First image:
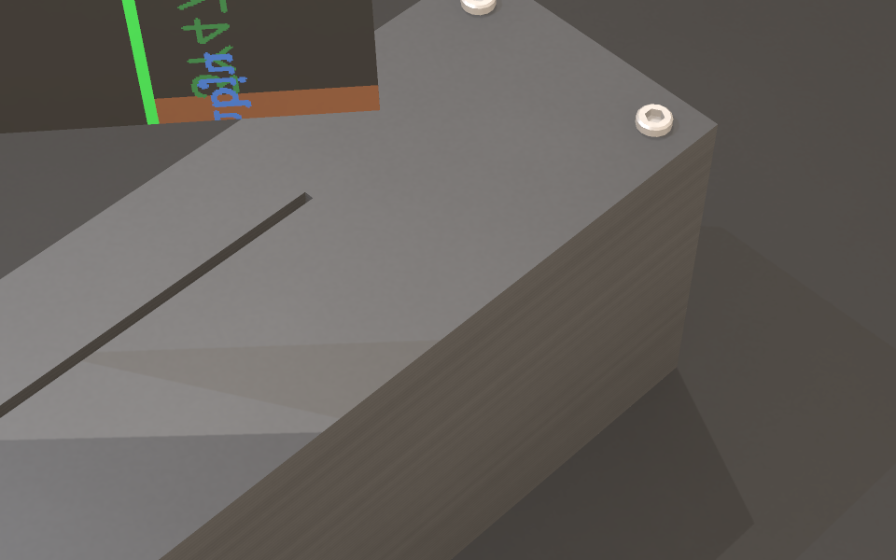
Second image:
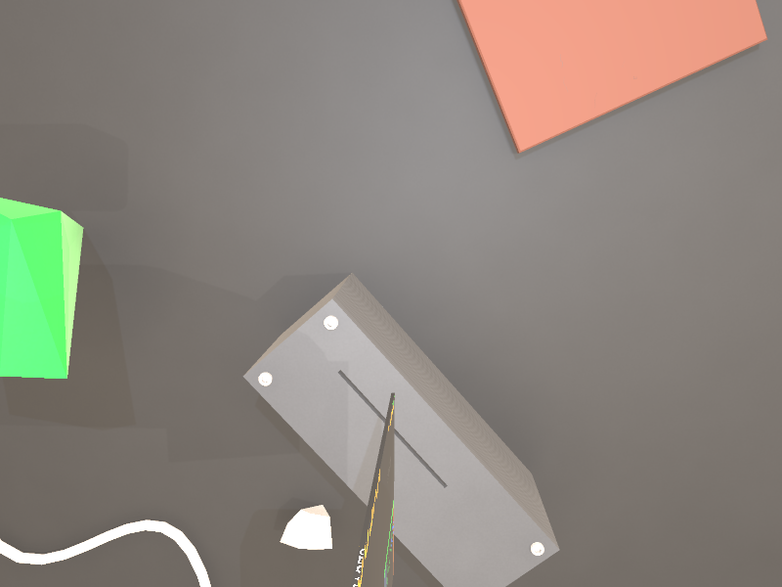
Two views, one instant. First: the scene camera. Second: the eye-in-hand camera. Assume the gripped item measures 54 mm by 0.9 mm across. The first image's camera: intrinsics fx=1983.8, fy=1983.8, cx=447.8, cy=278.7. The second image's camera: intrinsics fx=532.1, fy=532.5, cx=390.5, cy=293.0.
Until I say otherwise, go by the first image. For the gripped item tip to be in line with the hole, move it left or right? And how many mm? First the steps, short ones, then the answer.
Tip at (108, 125), hole at (127, 322)
Gap along the axis ≈ 29.9 mm
Pushed straight in, it lands at (140, 312)
Its miss has a component of 15.2 px right
Scale that way ≈ 9.14 px/mm
Offset = 15.2 / 9.14 = 1.7 mm
So: 1.7 mm left
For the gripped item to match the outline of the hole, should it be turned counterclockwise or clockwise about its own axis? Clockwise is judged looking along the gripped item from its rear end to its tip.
counterclockwise
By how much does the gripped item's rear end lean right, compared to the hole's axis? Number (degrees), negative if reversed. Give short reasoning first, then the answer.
Tip at (108, 125)
10 mm back along its center line: (92, 53)
If it were straight, that would be at (96, 52)
The difference has a component of 4.3 px left
At about 10.59 px/mm, that's 4.3 / 10.59 = 0.4 mm
Its rear end leans asin(0.4 / 10) = 2° that way, so its tip points right
So: -2
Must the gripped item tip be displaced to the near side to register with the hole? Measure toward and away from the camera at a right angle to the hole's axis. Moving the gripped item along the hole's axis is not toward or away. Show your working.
The first image: tip at (108, 125), hole at (127, 322)
The second image: tip at (392, 484), hole at (393, 430)
Let g be the gap along the axis, d the offset away from the first image's camera, and s the offset to the right in the first image
s ≈ 1.7 mm
In the first image it looks 19.7 mm out along the axis: 0.63 g + 0.78 d = 19.7
In the second image it looks 1.5 mm across the axis (right is positive): 0.96 d + 0.27 s = 1.5
Solving: g = 29.9 mm, d = 1.1 mm
So: yes
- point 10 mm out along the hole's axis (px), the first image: (116, 264)
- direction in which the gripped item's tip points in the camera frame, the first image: [0.02, 0.62, 0.78]
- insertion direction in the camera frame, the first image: [-0.01, 0.64, 0.77]
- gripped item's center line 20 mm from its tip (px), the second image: (386, 527)
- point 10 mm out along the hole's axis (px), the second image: (391, 444)
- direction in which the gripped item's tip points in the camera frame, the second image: [0.08, -0.17, 0.98]
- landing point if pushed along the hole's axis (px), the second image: (397, 434)
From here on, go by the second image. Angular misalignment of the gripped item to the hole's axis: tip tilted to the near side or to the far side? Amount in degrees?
2 deg to the far side
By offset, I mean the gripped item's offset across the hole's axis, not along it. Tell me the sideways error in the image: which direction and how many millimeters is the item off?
Right, 1.5 mm
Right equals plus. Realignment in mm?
-1.5 mm
